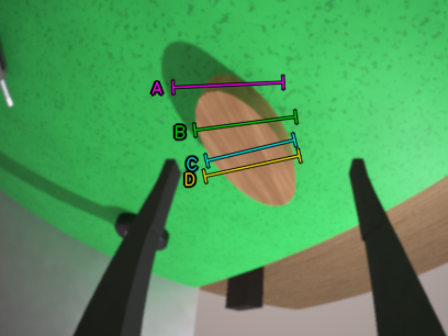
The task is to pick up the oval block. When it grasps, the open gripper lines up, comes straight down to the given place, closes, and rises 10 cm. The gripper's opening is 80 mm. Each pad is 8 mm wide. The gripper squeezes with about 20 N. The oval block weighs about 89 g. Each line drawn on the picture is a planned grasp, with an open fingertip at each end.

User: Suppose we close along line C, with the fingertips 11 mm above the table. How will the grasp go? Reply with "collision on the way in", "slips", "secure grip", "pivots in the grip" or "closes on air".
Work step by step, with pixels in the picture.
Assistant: Open fingertips: (206, 160) and (294, 139)
Way in: clear.
The fingers overlap it by 14 mm from their tips.
Width at the pads: 58 mm
Once gripped, the pads press on it head-on.
Weight: about 89 g
Center of mass: (252, 150), 1 mm horizontally from the middle of where it's gripped
The pads can hold that.
Answer: secure grip
